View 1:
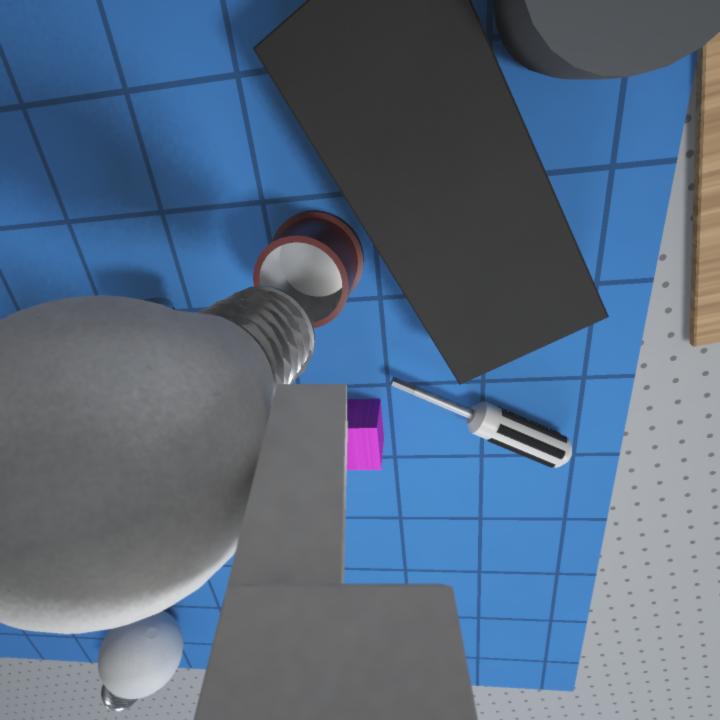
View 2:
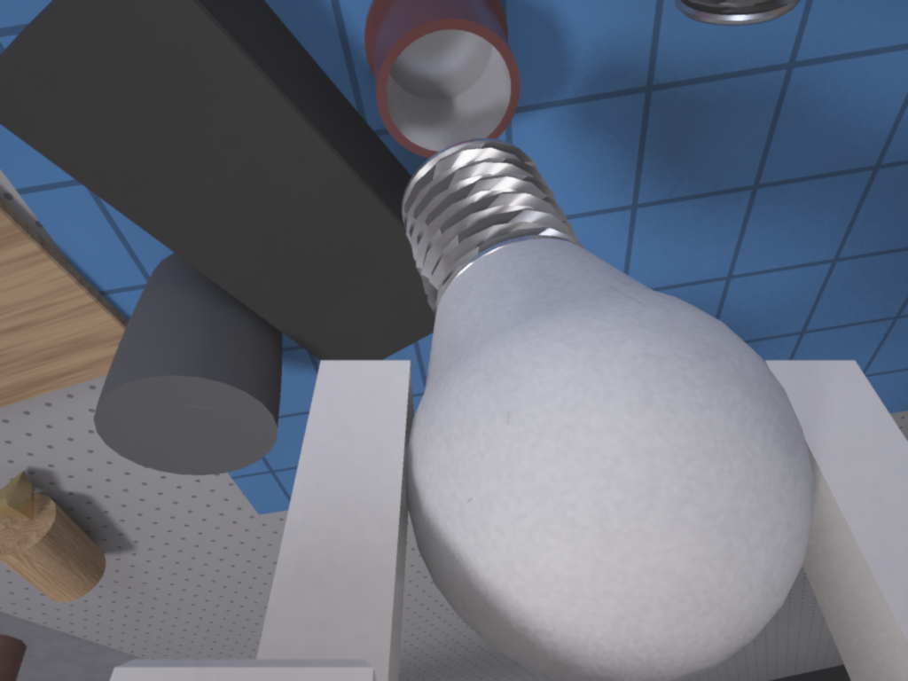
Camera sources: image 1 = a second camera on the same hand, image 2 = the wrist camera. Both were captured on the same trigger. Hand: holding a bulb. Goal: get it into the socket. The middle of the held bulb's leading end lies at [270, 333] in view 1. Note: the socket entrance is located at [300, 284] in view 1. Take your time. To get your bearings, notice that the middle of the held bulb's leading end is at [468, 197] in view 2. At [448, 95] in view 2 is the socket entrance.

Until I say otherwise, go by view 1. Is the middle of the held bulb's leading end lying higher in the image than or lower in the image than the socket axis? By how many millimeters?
higher, 0.4 mm
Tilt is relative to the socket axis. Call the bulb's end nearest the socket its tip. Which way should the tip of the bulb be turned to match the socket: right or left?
Left
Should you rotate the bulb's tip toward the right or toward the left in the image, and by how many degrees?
Toward the left, 9°
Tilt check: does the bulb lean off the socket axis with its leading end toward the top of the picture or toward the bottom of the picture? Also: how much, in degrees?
down, 5°
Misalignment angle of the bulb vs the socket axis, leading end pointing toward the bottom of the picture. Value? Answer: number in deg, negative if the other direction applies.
5
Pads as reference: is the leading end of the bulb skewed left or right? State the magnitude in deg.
right, 16°
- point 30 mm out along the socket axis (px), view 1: [276, 321]
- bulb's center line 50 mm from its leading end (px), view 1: [137, 434]
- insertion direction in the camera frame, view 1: [0.11, -0.48, 0.87]
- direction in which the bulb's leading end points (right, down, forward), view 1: [0.27, -0.39, 0.88]
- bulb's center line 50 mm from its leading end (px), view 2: [578, 436]
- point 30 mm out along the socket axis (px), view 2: [466, 169]
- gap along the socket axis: 38.6 mm
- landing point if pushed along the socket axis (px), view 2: [446, 97]
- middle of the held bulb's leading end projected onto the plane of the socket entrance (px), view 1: [302, 283]
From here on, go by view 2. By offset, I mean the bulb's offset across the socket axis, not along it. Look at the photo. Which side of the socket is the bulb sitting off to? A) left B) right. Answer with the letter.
A
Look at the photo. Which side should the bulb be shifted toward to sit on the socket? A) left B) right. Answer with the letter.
B
